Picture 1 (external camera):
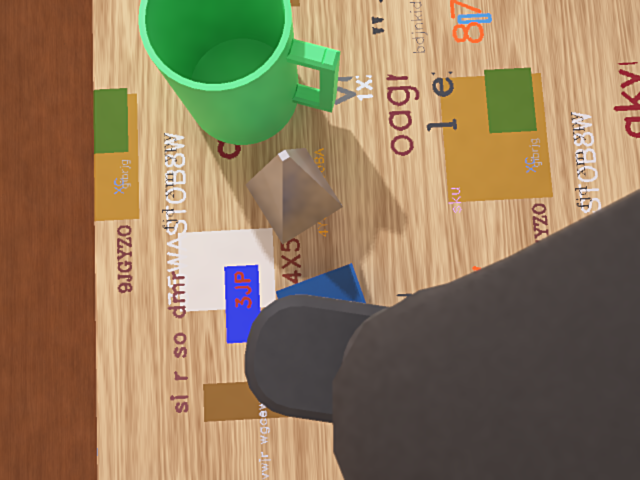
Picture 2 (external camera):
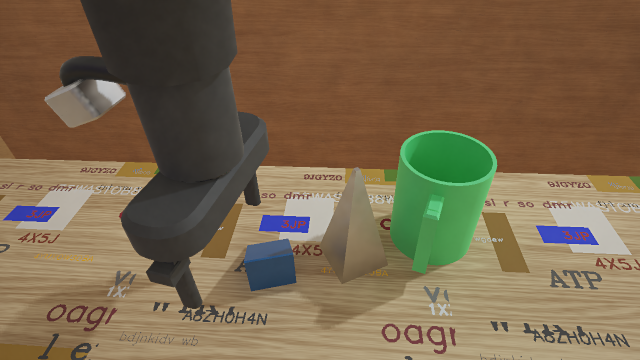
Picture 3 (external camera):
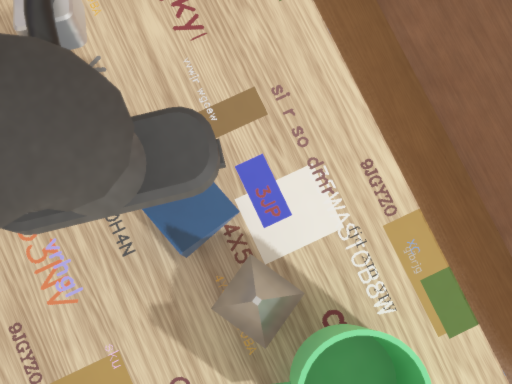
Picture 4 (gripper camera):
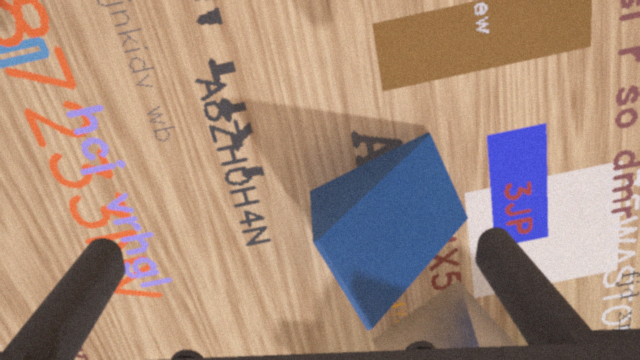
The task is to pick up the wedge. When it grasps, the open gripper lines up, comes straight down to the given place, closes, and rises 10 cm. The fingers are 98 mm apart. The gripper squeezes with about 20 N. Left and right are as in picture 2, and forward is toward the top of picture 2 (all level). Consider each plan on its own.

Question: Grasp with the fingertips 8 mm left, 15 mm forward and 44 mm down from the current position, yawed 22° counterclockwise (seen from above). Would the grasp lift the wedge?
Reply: No.

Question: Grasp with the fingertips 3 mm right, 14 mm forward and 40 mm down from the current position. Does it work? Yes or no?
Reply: No
